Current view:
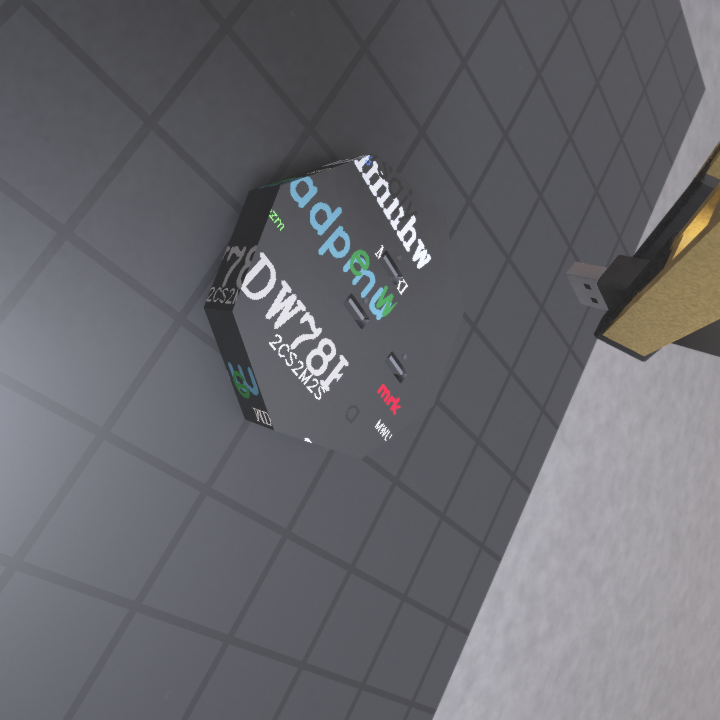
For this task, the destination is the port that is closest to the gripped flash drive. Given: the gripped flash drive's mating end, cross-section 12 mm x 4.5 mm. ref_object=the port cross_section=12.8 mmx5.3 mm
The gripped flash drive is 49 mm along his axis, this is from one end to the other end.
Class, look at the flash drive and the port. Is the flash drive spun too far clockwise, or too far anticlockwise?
anticlockwise
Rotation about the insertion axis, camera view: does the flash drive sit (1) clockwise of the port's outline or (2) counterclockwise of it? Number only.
2
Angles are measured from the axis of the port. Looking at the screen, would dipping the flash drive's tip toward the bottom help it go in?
Yes
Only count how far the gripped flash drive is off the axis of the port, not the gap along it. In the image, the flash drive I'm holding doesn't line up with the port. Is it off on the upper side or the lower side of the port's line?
lower
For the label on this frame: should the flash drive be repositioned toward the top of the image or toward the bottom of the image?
Top
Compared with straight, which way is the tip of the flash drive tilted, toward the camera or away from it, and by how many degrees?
Away from the camera, 9°
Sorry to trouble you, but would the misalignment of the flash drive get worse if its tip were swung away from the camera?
Yes
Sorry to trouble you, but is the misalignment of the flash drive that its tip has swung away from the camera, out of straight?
Yes
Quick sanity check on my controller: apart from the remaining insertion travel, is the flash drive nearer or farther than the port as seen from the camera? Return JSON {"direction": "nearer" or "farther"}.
{"direction": "nearer"}
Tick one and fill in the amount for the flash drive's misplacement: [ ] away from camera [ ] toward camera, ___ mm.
Toward camera, 3.2 mm
